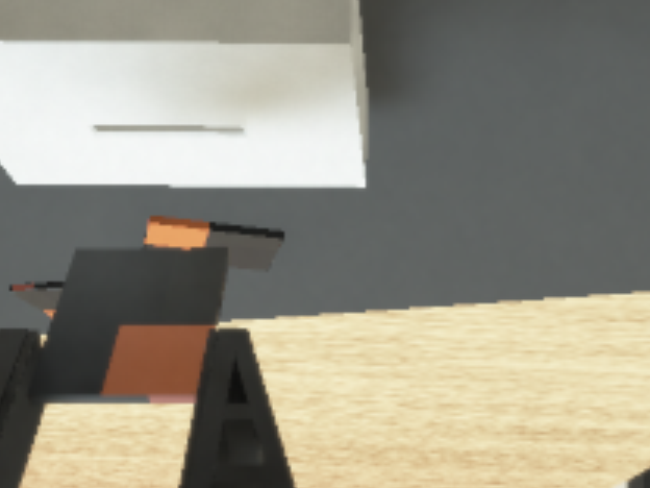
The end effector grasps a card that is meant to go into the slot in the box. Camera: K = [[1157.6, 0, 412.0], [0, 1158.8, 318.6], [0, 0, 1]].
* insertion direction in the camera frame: [0.01, -0.95, 0.30]
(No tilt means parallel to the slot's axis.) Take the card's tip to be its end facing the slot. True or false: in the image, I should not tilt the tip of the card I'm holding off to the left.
False
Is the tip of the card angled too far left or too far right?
Too far right
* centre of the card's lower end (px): [153, 252]
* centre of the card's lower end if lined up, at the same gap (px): [158, 258]
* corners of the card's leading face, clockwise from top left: [76, 247], [228, 247], [230, 257], [78, 257]
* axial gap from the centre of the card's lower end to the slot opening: 22.6 mm
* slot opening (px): [168, 131]
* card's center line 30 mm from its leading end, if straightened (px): [137, 439]
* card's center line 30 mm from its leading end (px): [118, 389]
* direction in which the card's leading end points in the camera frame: [0.00, -0.68, 0.74]
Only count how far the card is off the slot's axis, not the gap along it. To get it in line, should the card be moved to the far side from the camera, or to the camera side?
To the far side from the camera, 2.8 mm.
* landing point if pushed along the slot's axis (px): [164, 122]
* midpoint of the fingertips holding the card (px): [129, 354]
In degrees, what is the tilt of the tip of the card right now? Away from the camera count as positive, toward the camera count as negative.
+29°
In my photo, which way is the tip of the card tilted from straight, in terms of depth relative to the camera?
Away from the camera
